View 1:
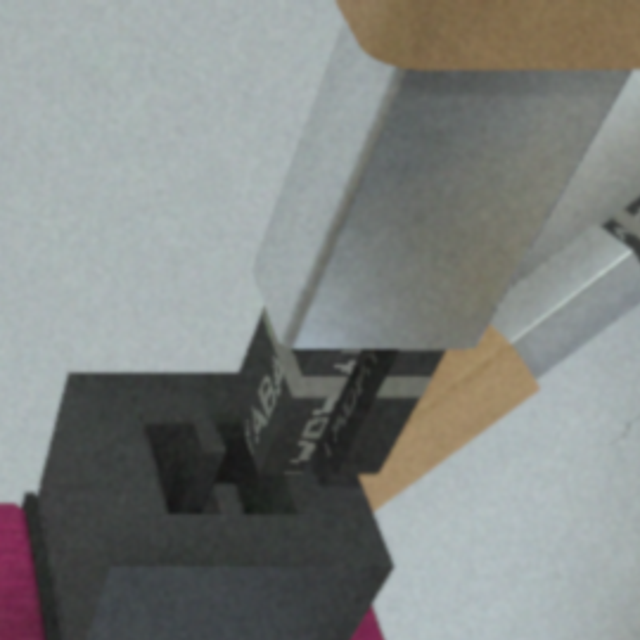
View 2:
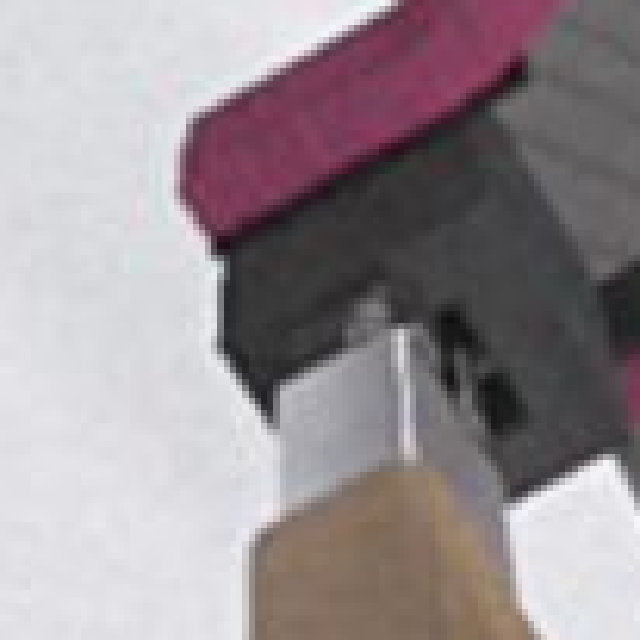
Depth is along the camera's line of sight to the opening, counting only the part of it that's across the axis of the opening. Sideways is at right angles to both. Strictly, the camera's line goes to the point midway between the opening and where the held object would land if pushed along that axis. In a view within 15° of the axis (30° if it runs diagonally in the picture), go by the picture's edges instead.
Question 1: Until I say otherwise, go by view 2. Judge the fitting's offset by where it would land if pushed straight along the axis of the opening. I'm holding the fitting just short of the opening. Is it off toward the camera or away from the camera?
It's off toward the camera.

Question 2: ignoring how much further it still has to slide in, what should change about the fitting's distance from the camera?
make it farther

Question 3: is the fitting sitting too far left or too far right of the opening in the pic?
too far left
